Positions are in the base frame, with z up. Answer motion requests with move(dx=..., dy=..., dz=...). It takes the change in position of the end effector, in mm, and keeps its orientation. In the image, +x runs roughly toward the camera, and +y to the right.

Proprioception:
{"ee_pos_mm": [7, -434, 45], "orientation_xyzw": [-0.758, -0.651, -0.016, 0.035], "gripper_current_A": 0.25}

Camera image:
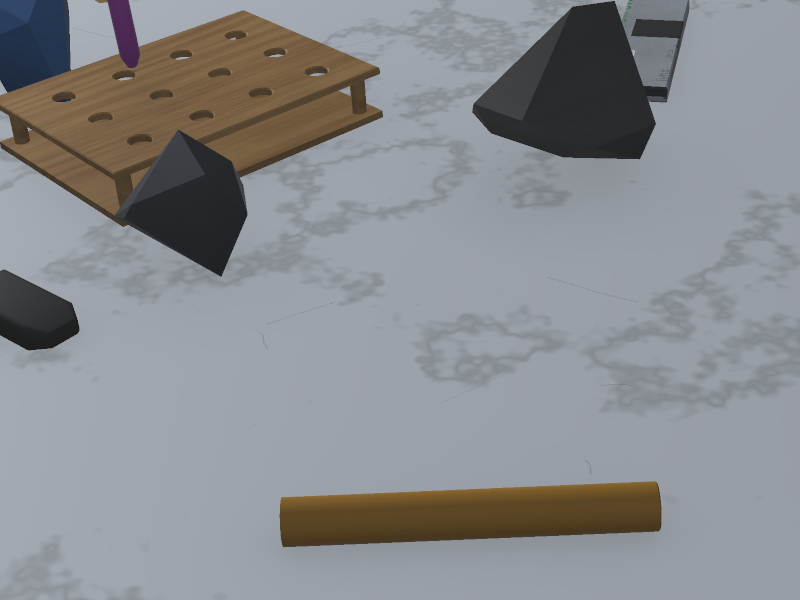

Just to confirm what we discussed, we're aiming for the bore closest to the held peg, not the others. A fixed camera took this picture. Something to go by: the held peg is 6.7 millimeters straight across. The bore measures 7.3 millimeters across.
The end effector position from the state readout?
[7, -434, 45]
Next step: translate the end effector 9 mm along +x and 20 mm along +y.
move(dx=9, dy=20, dz=0)
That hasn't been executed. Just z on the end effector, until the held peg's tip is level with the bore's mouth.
move(dx=0, dy=0, dz=-2)
